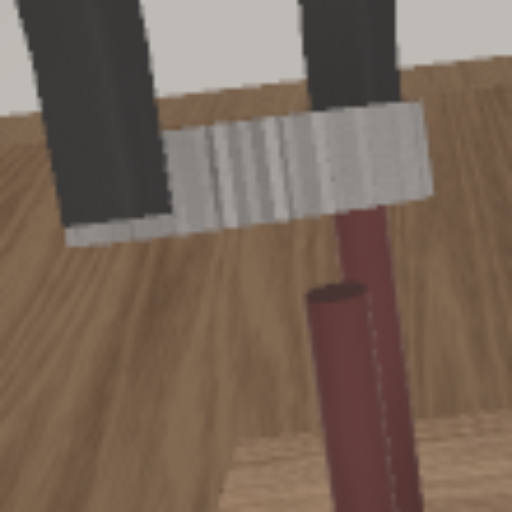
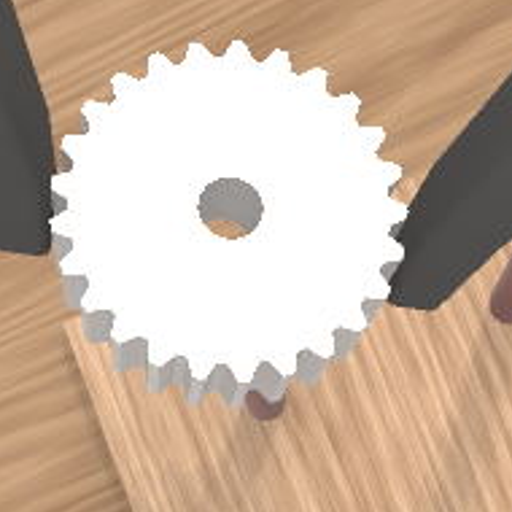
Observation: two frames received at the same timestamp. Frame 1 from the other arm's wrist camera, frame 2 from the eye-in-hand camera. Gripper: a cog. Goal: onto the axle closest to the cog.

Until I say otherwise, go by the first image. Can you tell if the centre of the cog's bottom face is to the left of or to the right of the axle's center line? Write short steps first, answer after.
Lower end at (252, 220), axle at (336, 292)
Gap along the axis ≈ 11.4 mm
Pushed straight on, it lands at (263, 297)
Its miss has a component of 72.3 px left
Scale that way ≈ 7.16 px/mm
Offset = 72.3 / 7.16 = 10.1 mm
So: Left
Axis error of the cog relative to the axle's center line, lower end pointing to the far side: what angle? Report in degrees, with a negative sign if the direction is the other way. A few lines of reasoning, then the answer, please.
If it were straight, the cog would be seen about 76° from end-on
It's seen about 89° from end-on
Its back end leans 89 - 76 = 13° to the far side, so its lower end points to the near side
So: -13
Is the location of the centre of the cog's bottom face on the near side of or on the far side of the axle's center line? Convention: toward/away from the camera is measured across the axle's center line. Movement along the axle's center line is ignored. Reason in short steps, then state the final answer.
The first image: lower end at (252, 220), axle at (336, 292)
The second image: lower end at (221, 248), axle at (243, 331)
Let g be the gap along the axis, d the offset away from the first image's camera, and s the offset to the right in the first image
s ≈ -10.1 mm
In the first image it looks 11.6 mm out along the axis: 0.96 g + 0.29 d + 0.01 s = 11.6
In the second image it looks 0.9 mm across the axis (right is positive): 0.99 d + 0.16 s = 0.9
Solving: g = 11.4 mm, d = 2.5 mm
So: Far side
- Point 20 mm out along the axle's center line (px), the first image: (317, 154)
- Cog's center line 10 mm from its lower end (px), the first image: (243, 149)
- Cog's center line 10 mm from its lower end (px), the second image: (228, 218)
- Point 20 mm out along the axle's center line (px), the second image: (231, 296)
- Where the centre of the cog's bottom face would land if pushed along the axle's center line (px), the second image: (228, 271)
